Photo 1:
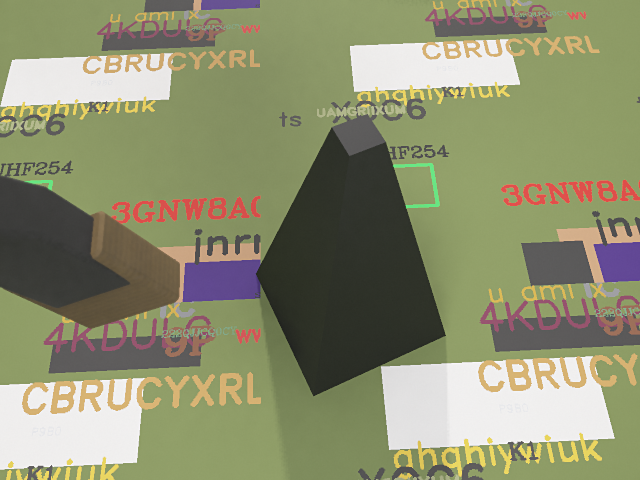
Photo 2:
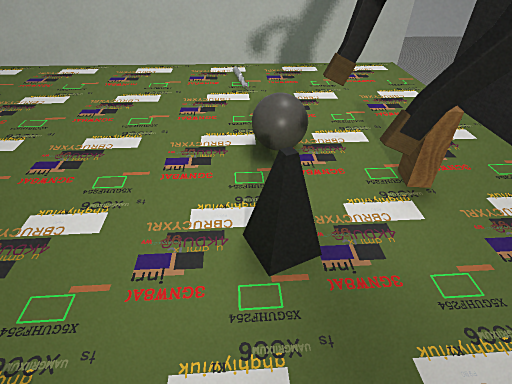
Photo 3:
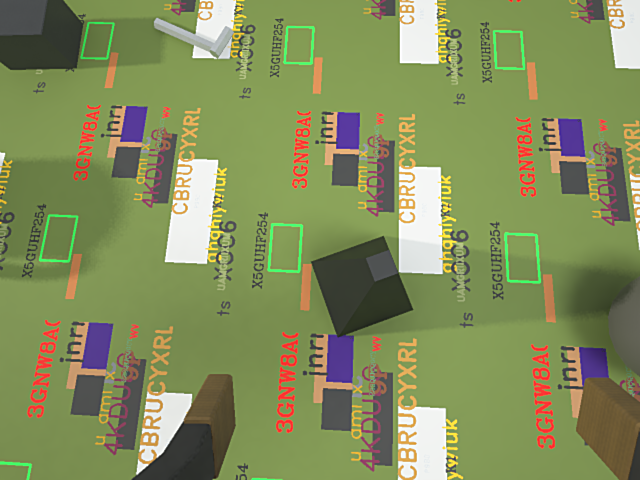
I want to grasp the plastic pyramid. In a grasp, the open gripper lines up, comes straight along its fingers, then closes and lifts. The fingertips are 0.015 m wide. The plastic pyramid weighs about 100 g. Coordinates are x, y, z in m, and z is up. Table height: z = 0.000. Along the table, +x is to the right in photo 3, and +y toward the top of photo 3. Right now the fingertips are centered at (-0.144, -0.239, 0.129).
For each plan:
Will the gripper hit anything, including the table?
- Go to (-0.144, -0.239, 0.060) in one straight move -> No
